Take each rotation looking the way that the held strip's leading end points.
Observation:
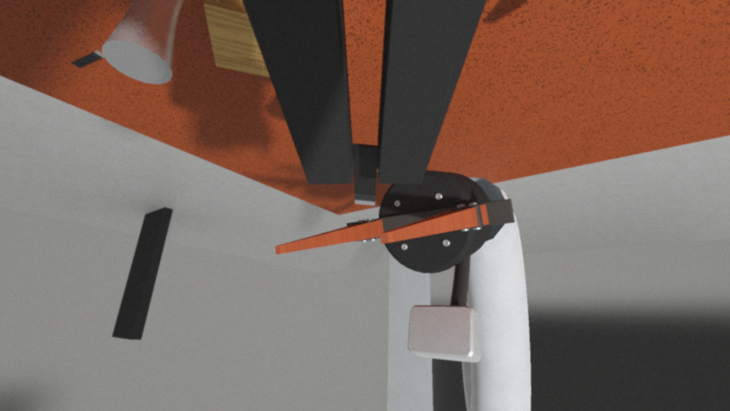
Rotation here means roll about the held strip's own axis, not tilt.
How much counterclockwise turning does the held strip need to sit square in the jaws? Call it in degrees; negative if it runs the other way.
+6
